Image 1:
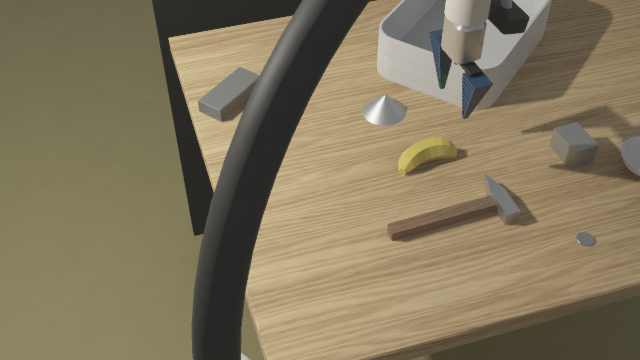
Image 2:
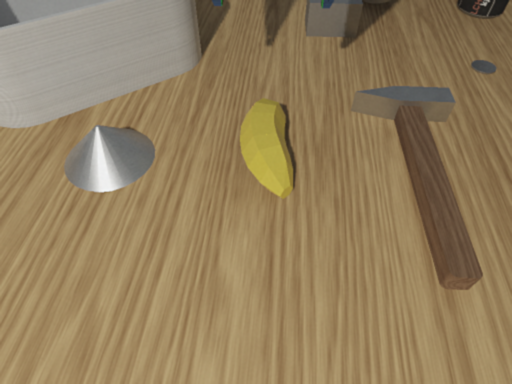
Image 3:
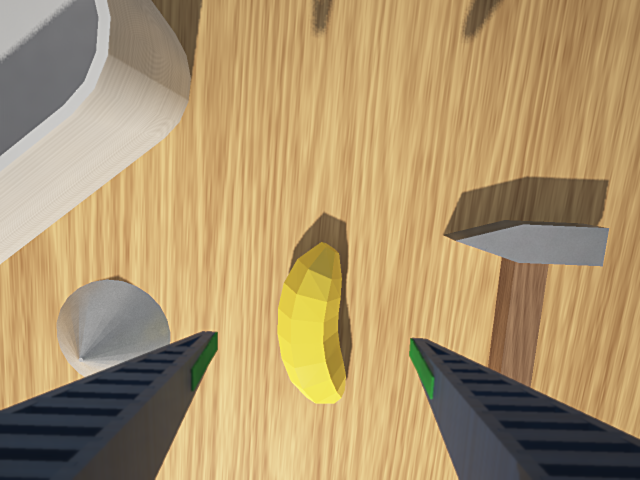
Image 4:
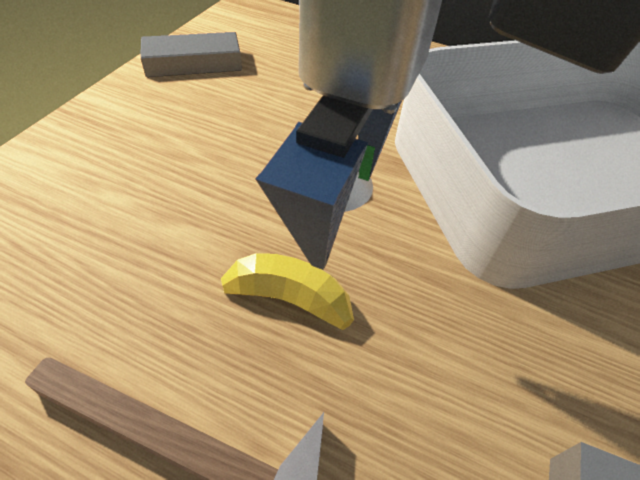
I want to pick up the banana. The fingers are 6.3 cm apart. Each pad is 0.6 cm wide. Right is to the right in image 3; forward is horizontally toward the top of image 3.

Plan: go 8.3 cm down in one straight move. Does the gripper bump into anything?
No.
